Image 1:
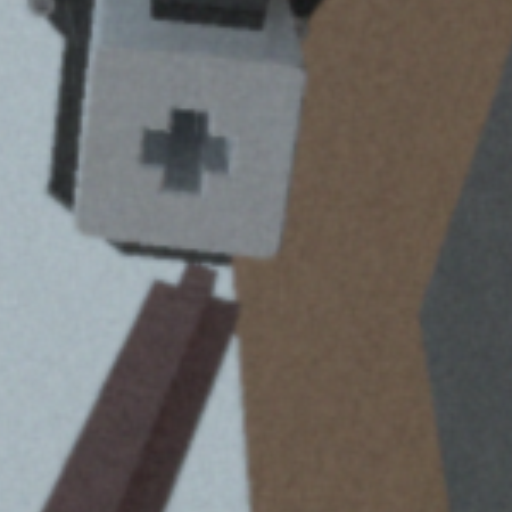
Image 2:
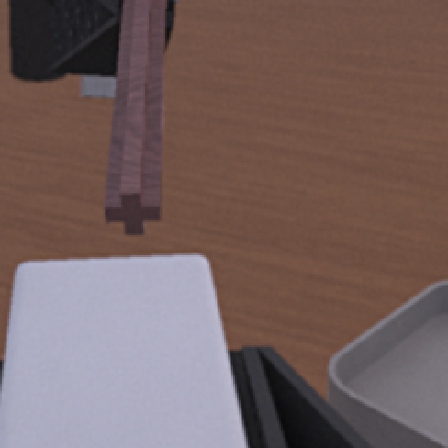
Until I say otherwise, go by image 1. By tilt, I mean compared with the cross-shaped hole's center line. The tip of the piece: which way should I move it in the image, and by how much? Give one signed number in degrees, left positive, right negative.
13.7°

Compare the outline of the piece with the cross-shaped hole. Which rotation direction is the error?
Clockwise

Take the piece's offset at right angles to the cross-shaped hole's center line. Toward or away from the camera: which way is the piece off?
Away from the camera

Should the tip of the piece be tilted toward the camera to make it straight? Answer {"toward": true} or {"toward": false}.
{"toward": false}

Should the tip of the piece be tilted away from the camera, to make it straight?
Yes

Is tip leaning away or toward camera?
toward
